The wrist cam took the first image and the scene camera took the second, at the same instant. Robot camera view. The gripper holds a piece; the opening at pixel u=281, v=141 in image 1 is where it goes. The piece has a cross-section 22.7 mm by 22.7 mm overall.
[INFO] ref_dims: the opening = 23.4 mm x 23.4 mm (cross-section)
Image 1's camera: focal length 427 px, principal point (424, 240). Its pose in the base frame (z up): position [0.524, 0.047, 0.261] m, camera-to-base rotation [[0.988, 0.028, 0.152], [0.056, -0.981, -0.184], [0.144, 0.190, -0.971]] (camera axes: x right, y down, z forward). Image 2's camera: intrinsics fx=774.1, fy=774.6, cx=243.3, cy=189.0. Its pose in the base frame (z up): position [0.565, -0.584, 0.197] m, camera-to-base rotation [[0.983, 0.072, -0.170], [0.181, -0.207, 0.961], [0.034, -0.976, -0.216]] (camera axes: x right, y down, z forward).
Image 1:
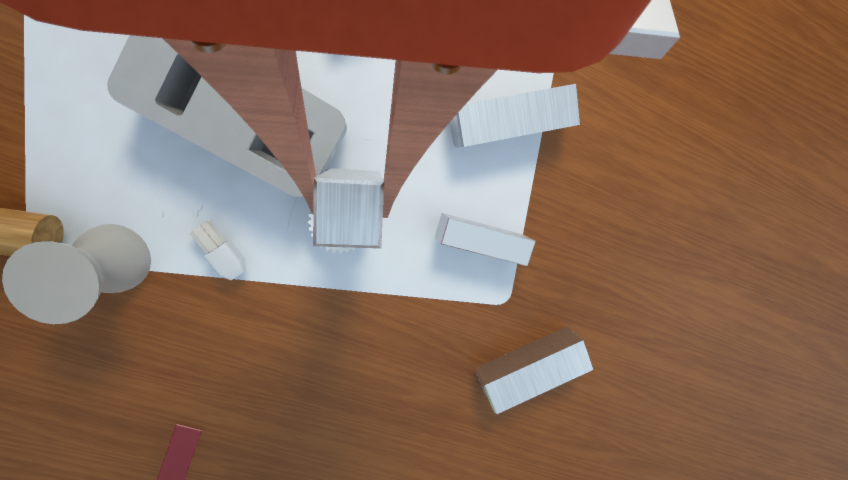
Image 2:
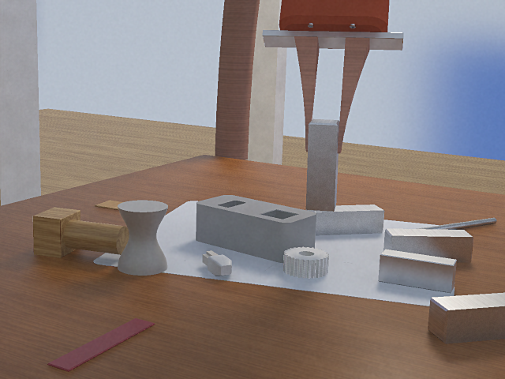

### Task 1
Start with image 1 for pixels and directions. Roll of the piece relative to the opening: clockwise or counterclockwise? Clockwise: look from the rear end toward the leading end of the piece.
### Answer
Counterclockwise
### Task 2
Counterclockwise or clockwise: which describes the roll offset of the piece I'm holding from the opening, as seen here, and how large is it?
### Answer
Counterclockwise, 27°.
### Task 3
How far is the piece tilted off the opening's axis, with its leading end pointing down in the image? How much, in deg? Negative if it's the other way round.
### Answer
-1
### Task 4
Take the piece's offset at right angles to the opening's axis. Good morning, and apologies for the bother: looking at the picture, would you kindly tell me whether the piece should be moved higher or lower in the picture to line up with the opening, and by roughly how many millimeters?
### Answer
Higher, by 24.9 mm
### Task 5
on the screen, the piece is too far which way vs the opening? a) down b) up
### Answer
a
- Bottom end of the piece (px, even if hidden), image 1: (355, 192)
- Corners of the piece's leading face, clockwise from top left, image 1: (334, 170), (376, 173), (375, 214), (333, 212)
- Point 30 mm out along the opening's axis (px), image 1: (268, 139)
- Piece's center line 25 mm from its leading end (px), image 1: (353, 198)
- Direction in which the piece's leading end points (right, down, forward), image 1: [-0.13, -0.21, 0.97]
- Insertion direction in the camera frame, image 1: [-0.14, -0.19, 0.97]
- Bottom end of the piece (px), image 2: (321, 208)
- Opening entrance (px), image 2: (279, 214)
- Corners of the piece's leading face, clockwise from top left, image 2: (310, 204), (334, 206), (332, 212), (307, 210)
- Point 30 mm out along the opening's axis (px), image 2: (280, 179)
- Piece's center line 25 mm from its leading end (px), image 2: (322, 178)
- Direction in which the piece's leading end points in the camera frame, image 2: [-0.01, 0.97, 0.23]
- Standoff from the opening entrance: 13.2 mm
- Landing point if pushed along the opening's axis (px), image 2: (320, 224)
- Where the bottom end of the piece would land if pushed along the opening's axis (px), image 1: (355, 190)
